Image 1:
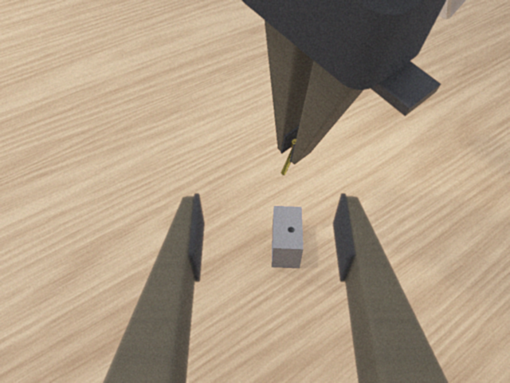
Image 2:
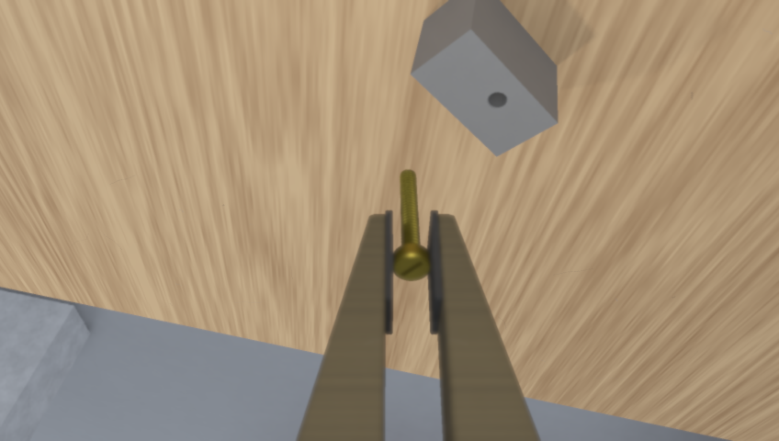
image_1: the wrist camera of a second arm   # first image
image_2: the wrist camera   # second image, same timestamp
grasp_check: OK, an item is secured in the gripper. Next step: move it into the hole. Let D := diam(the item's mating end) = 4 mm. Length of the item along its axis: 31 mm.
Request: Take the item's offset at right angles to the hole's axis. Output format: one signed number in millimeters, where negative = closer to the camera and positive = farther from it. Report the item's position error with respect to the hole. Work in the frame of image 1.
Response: 18.6
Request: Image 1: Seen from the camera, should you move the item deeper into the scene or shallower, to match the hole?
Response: Shallower
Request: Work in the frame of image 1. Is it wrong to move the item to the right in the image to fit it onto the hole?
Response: No
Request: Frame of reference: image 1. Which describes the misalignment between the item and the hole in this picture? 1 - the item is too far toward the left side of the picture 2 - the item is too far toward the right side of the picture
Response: 1
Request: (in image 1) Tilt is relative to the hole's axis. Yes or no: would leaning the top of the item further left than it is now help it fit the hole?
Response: yes
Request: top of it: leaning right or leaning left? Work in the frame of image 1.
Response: right
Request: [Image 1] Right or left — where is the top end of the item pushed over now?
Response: It is pushed over to the right.
